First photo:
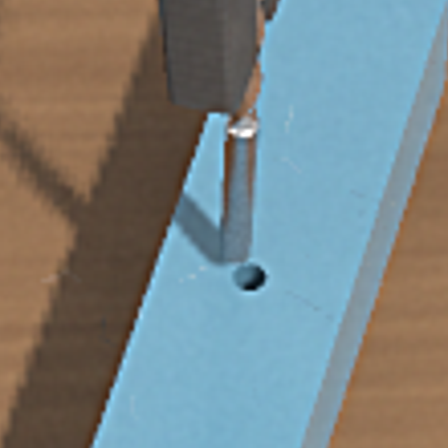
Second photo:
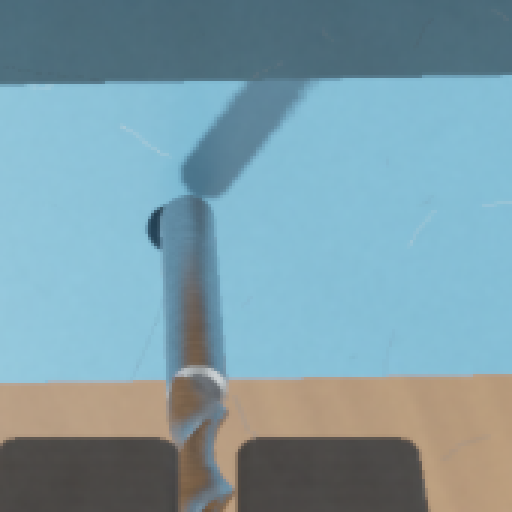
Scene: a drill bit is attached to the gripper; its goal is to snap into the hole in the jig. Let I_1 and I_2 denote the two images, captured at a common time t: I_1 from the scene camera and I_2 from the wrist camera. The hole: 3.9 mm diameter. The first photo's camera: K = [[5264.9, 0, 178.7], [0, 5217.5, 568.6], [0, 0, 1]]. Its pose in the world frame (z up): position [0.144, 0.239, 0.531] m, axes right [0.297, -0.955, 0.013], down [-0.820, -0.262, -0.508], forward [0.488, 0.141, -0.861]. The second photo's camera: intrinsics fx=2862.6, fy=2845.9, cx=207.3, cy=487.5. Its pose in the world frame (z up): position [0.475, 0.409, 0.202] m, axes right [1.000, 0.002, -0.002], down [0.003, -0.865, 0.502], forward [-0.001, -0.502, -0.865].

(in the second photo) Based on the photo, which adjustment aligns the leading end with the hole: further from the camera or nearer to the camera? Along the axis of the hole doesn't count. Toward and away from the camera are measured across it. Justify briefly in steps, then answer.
The second photo: leading end at (187, 217), hole at (174, 228)
The first photo: leading end at (234, 253), hole at (249, 277)
Let g be the gap along the axis, d the offset away from the second photo's camera, and s the offset to the right in the second photo
s ≈ 0.8 mm
In the second photo it looks -0.8 mm out along the axis: 0.42 g + 0.91 d = -0.8
In the first photo it looks 2.7 mm out along the axis: 0.56 g - 0.23 d + 0.8 s = 2.7
Solving: g = 2.8 mm, d = -2.2 mm
Final answer: Further

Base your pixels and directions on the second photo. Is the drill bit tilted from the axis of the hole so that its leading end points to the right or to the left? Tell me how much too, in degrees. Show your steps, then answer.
Leading end at (187, 217)
30 mm back along its center line: (199, 433)
If it were straight, that would be at (182, 431)
The difference has a component of 16.5 px to the right
At about 17.12 px/mm, that's 16.5 / 17.12 = 1.0 mm
Its rear end leans asin(1.0 / 30) = 2° that way, so its leading end points to the left
Final answer: Left, 2 degrees

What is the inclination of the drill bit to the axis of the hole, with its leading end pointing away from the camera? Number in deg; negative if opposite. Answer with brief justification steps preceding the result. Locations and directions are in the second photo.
If it were straight, the drill bit would be seen about 25° from end-on
It's seen about 25° from end-on
Its rear end leans 25 - 25 = 0°
Final answer: 0

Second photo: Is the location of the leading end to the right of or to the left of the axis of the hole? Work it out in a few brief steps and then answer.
Leading end at (187, 217), hole at (174, 228)
Gap along the axis ≈ 2.8 mm
Pushed straight in, it lands at (187, 200)
Its miss has a component of 12.4 px to the right
Scale that way ≈ 14.61 px/mm
Offset = 12.4 / 14.61 = 0.8 mm
Final answer: Right

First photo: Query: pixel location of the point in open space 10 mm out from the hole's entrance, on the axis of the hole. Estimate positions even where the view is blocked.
(251, 228)

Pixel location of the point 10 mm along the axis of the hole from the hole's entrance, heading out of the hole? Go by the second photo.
(172, 292)

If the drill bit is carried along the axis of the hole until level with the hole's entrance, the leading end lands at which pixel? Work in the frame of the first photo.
(234, 266)

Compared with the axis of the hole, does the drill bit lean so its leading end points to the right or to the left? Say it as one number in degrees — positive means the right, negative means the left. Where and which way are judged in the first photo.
-1
